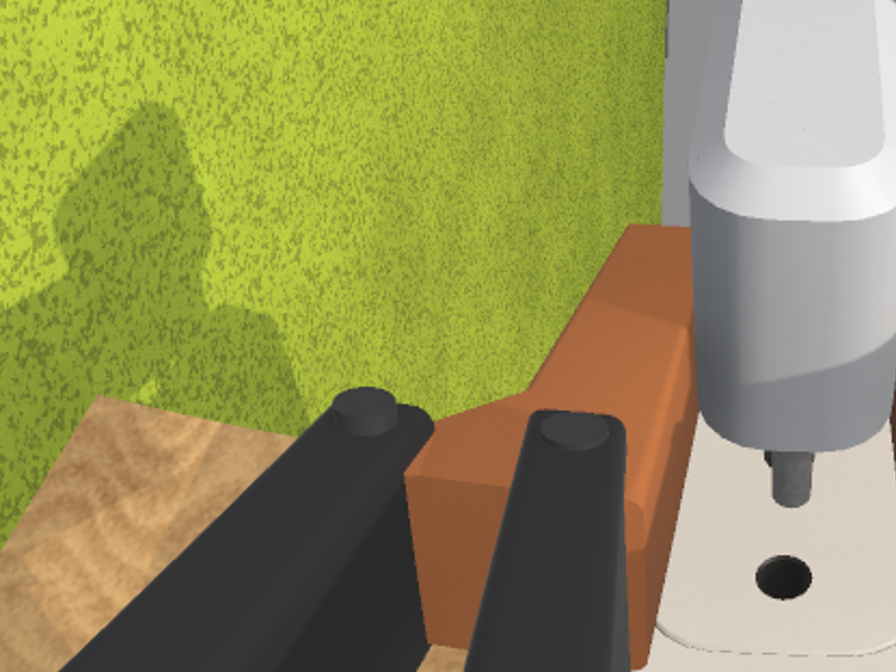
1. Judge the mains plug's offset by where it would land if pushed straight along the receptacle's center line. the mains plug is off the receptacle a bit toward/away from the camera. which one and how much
away, 5.4 mm

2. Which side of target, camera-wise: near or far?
Far.

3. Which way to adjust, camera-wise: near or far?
Near.
